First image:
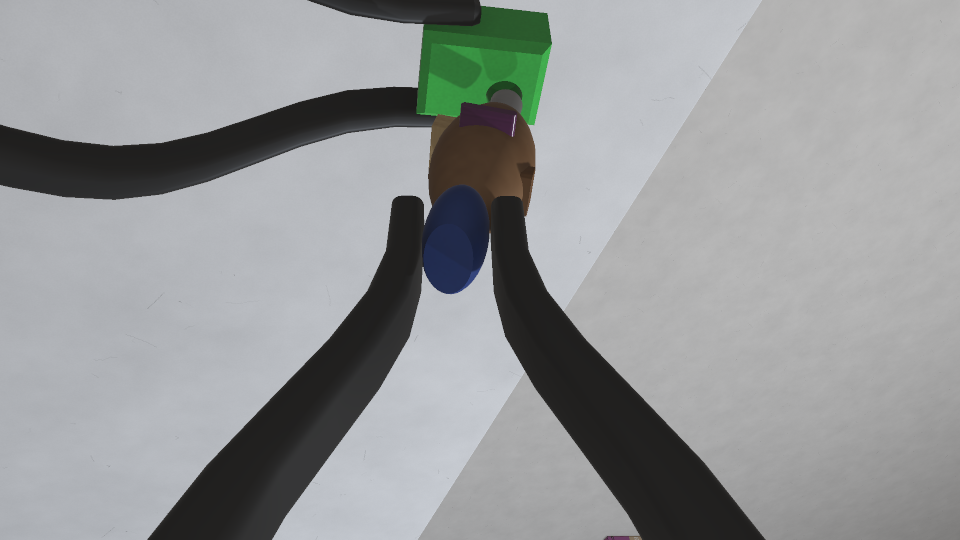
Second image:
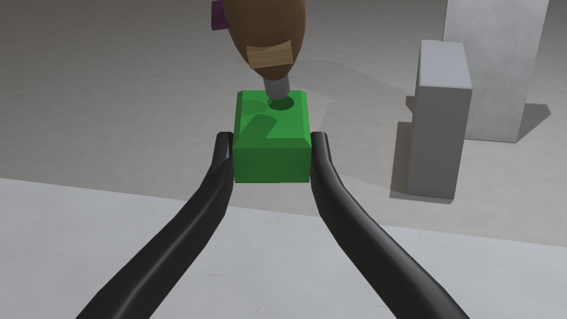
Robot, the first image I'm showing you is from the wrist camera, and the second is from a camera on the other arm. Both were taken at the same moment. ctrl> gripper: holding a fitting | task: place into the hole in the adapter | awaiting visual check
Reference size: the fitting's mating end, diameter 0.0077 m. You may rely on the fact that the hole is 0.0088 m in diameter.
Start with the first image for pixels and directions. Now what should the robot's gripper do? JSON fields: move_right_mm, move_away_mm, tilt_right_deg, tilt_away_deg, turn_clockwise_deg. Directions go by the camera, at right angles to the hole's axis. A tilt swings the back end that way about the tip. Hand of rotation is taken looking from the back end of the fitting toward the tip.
{"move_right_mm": -0.5, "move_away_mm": 0.8, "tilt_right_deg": 11, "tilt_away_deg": 10, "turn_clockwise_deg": 0}
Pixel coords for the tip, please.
[506, 103]
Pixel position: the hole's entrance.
[504, 96]
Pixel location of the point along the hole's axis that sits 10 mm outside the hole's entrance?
[505, 121]
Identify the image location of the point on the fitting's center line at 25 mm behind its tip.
[487, 155]
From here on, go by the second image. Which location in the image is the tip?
[277, 91]
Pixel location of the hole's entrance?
[280, 102]
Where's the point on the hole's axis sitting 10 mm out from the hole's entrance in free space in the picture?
[280, 75]
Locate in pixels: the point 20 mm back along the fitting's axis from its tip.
[269, 41]
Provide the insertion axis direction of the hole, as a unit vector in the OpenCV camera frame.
[-0.01, 0.76, 0.65]
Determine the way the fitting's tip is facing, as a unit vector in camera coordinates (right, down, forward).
[0.10, 0.59, 0.80]
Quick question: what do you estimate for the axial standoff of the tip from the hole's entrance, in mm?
4.1
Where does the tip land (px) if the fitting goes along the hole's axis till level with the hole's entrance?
[277, 101]
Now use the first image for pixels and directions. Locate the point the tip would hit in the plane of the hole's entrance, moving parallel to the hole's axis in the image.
[505, 93]
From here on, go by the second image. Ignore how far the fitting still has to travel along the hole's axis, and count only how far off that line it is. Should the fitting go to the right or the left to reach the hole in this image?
The right
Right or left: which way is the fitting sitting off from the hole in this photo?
left
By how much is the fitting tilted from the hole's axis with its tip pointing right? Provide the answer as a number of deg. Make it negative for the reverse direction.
+6.6
